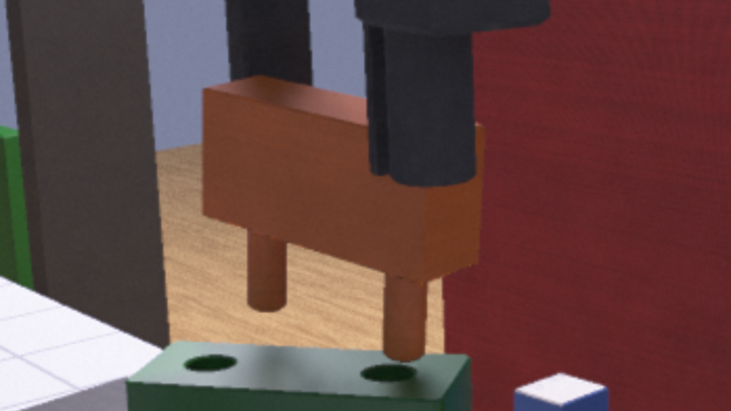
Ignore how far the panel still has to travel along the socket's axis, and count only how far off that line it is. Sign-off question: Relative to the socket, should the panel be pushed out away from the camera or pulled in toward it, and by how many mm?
In toward the camera, 7 mm
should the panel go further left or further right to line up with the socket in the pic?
further left
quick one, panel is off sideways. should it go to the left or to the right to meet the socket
to the left
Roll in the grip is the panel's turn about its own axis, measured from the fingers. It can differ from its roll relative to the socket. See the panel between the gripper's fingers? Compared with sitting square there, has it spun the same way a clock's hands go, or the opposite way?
It has spun the opposite way to a clock's hands, by 25°.
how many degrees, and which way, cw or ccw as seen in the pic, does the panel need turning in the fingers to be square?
25° cw
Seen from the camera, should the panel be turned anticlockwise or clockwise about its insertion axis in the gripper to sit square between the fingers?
Clockwise
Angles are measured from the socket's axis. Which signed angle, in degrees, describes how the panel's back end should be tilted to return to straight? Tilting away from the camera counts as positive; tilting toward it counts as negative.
+5°
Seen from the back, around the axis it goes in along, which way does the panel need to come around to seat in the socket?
Counterclockwise
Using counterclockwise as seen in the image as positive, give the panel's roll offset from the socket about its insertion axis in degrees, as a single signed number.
-25
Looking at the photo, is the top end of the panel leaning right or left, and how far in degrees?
Right, 4°
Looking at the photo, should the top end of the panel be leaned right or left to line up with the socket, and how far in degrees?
Left, 4°
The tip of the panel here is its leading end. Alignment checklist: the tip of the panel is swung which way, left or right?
left
